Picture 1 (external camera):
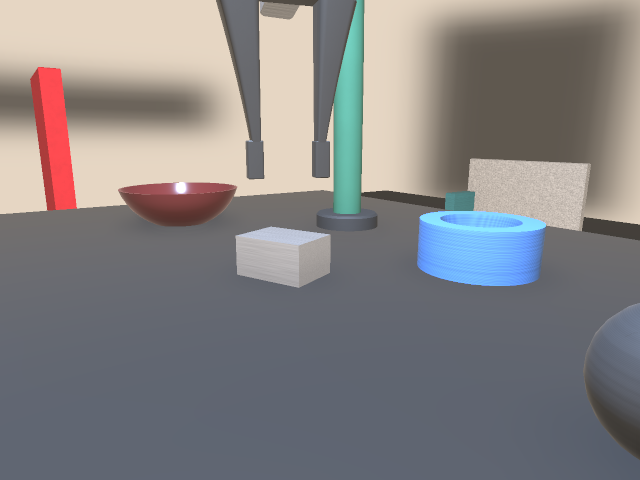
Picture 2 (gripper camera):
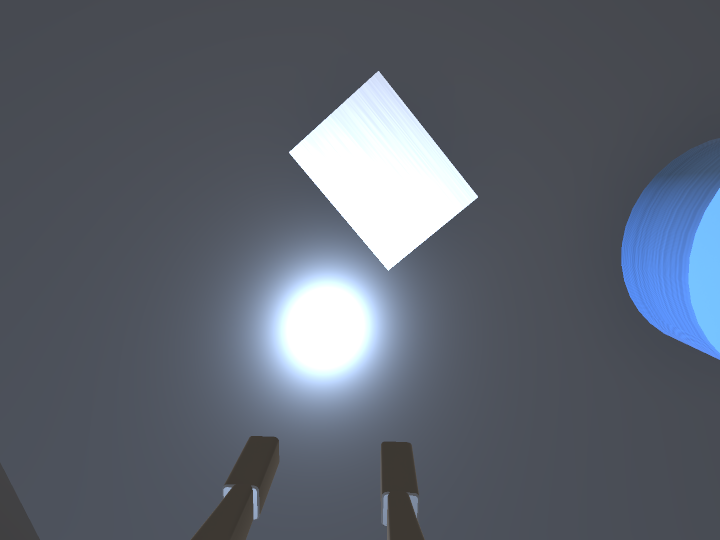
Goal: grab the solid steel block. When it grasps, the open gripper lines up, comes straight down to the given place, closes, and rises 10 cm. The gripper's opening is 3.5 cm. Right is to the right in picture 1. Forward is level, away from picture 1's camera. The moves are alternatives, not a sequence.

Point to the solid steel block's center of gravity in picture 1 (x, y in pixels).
(283, 254)

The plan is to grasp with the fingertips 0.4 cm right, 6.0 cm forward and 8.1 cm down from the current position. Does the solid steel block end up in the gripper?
No.

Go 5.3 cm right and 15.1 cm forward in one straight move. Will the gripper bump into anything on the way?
No

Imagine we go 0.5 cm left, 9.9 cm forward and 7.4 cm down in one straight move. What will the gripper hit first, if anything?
The solid steel block

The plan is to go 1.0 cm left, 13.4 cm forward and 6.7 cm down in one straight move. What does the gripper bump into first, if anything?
The solid steel block
